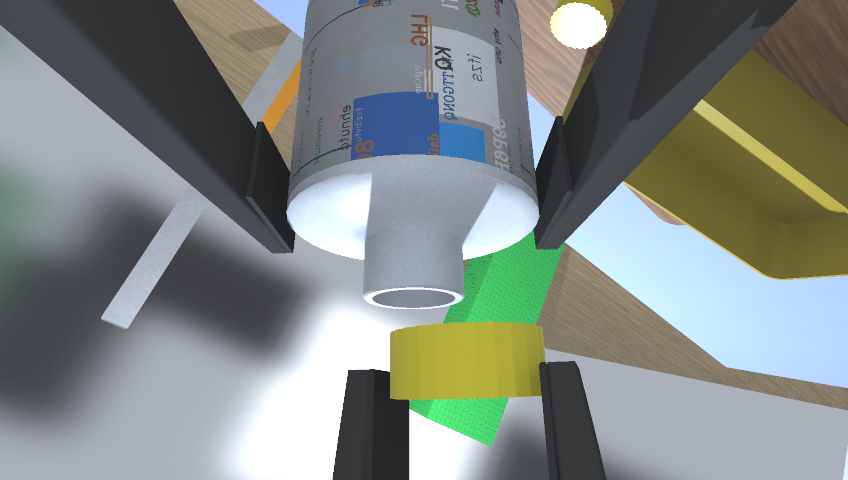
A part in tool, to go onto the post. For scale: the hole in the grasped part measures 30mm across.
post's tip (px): [413, 299]
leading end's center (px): [465, 331]
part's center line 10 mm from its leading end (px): [467, 375]
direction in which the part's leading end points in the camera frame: [-0.03, -0.95, 0.30]
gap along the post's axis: 11.4 mm
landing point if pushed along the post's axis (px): [463, 284]
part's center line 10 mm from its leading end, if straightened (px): [466, 375]
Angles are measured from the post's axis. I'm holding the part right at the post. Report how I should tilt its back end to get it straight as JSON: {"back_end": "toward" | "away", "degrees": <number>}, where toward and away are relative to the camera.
{"back_end": "toward", "degrees": 2}
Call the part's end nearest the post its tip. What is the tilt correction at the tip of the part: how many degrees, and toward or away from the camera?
2° away from the camera
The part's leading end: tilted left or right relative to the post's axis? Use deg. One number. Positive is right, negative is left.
-1
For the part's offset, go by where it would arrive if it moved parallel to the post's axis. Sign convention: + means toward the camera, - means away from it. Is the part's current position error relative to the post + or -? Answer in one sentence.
The error is +.
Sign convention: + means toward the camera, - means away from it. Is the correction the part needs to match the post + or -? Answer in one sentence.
The correction is -.
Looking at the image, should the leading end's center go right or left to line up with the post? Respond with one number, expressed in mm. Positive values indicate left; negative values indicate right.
+12.9
